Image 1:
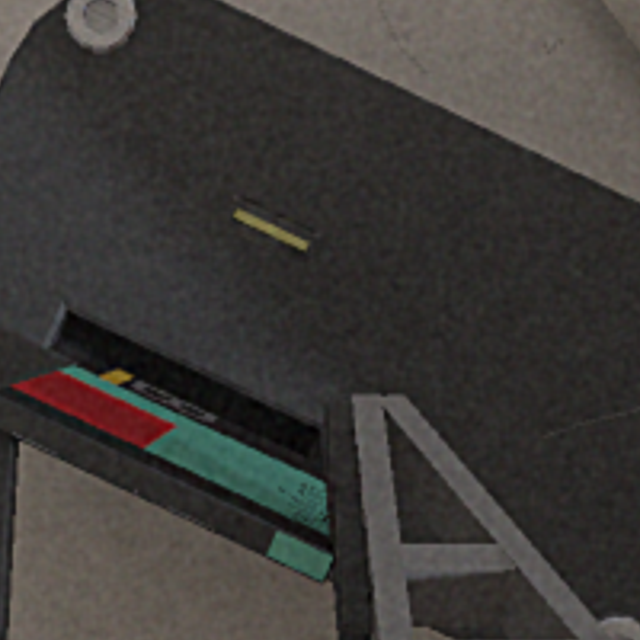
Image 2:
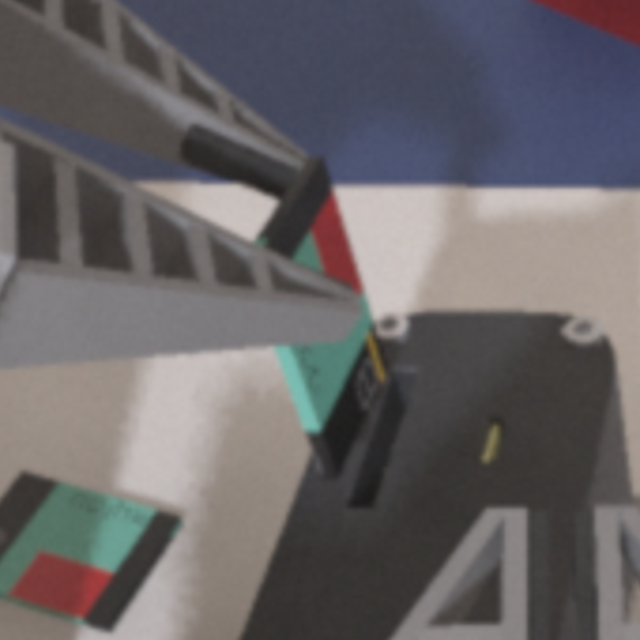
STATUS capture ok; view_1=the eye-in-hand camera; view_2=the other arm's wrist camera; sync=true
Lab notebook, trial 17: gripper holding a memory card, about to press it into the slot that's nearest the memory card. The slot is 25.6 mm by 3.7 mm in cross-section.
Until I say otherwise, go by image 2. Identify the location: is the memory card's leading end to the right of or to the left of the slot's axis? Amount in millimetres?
left, 2.7 mm
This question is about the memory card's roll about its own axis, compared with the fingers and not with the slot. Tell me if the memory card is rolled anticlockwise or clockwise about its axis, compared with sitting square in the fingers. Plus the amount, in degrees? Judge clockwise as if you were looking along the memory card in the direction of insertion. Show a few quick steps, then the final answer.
Across its leading end, its midline runs from (350,422) to (364,422)
Square in the fingers, that would run from (349,424) to (365,420)
So it's rolled about 25° clockwise
So: clockwise, 25°
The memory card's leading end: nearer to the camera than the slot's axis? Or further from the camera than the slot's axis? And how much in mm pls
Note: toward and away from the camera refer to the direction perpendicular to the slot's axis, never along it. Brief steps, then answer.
Leading end at (357,422), slot at (382,434)
Gap along the axis ≈ 5.6 mm
Pushed straight in, it lands at (367,451)
Its miss has a component of 10.9 px nearer to the camera
Scale that way ≈ 5.14 px/mm
Offset = 10.9 / 5.14 = 2.1 mm
So: nearer, 2.1 mm
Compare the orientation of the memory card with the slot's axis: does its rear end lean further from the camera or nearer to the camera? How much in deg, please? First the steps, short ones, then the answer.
Leading end at (357,422)
30 mm back along its center line: (289,219)
If it were straight, that would be at (293,240)
The difference has a component of 24.8 px further from the camera
At about 5.1 px/mm, that's 24.8 / 5.1 = 4.9 mm
Its rear end leans asin(4.9 / 30) = 9° that way, so its leading end points nearer to the camera
So: further, 9°
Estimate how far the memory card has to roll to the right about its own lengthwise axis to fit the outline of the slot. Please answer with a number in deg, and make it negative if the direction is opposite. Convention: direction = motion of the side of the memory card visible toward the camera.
-1
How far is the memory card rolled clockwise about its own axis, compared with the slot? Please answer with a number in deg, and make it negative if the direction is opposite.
-1
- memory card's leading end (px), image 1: (222,431)
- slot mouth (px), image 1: (193,394)
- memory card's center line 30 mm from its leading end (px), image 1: (160,483)
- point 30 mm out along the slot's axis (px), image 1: (200,434)
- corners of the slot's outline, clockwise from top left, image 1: (65,309), (338,439), (319,477), (47,348)
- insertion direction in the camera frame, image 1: [0.02, -0.13, 0.99]
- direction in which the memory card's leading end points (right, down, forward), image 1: [0.19, -0.13, 0.97]
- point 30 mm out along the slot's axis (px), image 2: (325,261)
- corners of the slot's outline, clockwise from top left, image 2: (393,368), (417,369), (371,506), (345,504)
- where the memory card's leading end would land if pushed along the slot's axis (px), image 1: (219,424)
